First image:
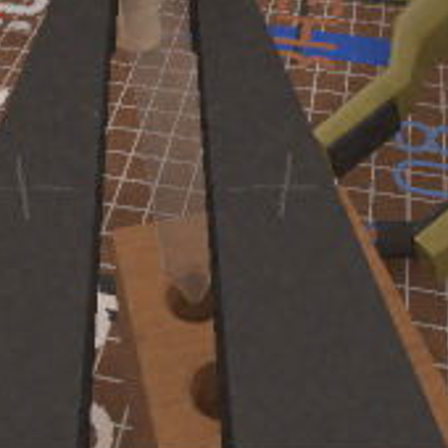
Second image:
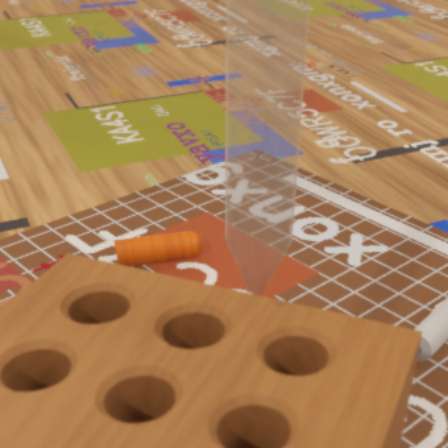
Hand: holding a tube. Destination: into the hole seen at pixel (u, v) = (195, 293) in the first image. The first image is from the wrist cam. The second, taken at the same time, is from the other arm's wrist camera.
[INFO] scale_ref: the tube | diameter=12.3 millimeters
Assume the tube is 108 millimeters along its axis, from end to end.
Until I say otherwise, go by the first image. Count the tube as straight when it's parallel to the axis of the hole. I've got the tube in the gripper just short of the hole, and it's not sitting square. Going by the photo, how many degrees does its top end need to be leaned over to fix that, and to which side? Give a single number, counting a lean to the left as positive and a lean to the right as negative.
-4°

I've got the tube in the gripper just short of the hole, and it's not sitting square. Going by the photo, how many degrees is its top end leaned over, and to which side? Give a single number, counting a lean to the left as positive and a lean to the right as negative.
4°

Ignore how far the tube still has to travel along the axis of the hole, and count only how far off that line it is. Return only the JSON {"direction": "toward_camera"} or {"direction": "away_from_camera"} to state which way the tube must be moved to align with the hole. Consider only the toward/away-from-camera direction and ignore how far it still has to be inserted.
{"direction": "away_from_camera"}

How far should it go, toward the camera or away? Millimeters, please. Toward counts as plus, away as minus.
-10 mm

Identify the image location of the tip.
(195, 296)

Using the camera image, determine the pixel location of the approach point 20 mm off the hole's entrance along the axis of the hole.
(193, 226)

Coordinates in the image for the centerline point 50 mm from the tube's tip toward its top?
(170, 111)

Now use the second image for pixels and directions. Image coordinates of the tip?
(256, 291)

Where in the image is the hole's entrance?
(296, 350)

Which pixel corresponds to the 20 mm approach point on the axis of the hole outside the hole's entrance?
(300, 261)

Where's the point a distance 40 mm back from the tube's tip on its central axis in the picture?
(265, 66)

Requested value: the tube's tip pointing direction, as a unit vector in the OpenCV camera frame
[-0.06, 0.79, 0.61]

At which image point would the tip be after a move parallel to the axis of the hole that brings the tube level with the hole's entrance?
(256, 333)

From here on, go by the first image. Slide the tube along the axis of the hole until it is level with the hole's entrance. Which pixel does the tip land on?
(196, 330)

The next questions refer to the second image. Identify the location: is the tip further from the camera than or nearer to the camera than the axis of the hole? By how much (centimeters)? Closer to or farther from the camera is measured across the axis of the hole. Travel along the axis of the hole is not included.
Further, 0.5 cm
